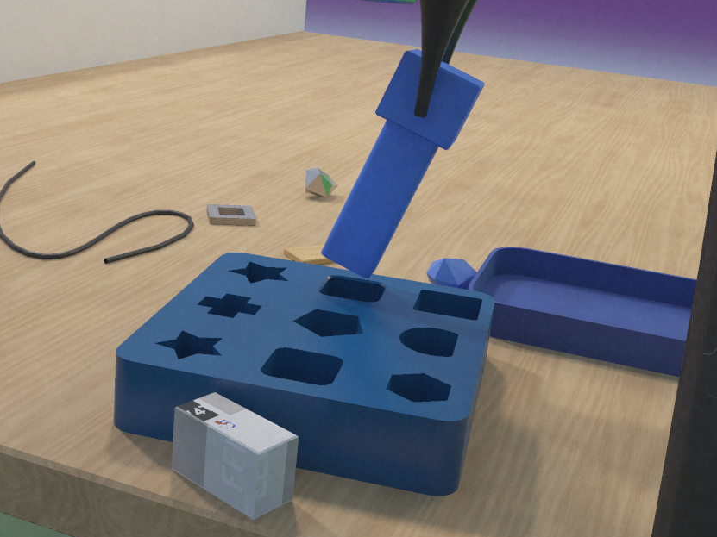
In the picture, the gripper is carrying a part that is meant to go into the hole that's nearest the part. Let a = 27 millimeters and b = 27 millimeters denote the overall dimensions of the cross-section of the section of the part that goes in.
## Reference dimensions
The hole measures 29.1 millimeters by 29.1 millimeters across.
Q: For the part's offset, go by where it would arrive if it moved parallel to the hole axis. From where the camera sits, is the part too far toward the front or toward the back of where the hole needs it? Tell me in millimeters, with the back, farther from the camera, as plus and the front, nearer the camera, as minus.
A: +4.4 mm

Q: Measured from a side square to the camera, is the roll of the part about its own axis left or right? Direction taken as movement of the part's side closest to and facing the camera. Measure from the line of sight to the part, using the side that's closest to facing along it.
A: left

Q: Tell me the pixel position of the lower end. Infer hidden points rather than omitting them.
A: [348, 260]

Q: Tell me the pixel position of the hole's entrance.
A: [352, 288]

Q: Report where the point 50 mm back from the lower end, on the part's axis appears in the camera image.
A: [393, 172]

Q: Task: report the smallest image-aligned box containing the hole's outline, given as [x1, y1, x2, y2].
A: [317, 274, 386, 302]

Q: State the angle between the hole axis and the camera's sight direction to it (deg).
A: 70°

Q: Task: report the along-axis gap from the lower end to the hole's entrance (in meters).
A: 0.0125 m

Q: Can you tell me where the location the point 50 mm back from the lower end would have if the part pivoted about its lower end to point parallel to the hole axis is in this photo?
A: [358, 162]

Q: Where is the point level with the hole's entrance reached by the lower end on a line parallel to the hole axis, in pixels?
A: [346, 284]

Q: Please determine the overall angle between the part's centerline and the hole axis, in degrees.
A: 20°
